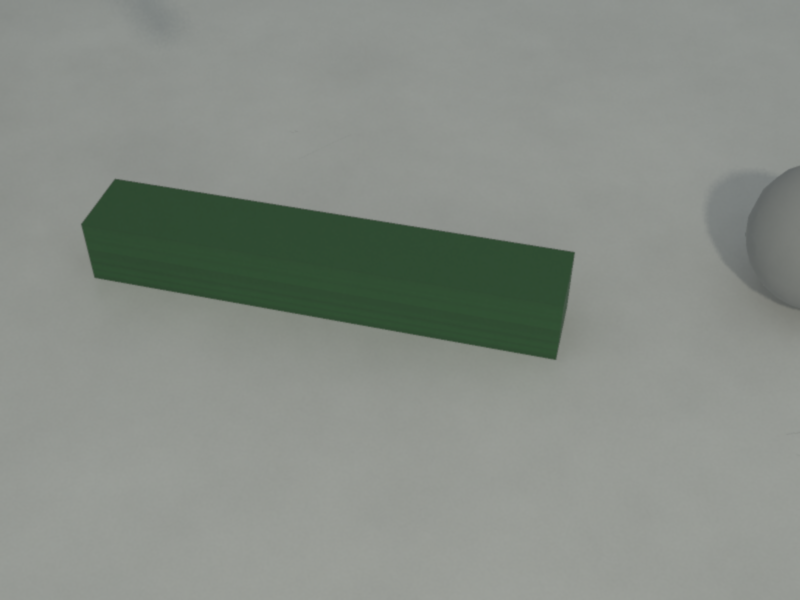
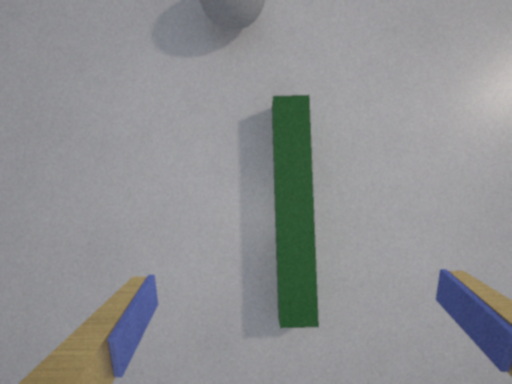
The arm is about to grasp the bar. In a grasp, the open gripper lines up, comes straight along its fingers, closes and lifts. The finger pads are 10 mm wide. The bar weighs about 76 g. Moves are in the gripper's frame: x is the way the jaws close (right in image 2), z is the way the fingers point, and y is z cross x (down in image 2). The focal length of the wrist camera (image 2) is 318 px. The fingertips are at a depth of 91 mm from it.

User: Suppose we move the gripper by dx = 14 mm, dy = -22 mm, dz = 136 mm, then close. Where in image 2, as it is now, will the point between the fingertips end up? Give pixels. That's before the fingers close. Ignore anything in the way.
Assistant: [293, 146]

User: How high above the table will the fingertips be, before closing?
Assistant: 18 mm

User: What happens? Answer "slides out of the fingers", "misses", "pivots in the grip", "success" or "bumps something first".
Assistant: success

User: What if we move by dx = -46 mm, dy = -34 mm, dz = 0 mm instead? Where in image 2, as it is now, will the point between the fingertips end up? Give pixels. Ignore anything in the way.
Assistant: [120, 172]

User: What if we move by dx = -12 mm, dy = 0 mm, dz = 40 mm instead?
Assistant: [255, 233]

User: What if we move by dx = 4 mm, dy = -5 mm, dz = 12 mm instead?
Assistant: [304, 251]

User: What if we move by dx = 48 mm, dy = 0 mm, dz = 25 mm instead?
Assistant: [420, 246]

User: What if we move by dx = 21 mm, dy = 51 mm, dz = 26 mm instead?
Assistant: [339, 359]

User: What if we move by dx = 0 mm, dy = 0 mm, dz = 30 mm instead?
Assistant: [286, 242]

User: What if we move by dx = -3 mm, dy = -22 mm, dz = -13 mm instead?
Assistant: [291, 232]
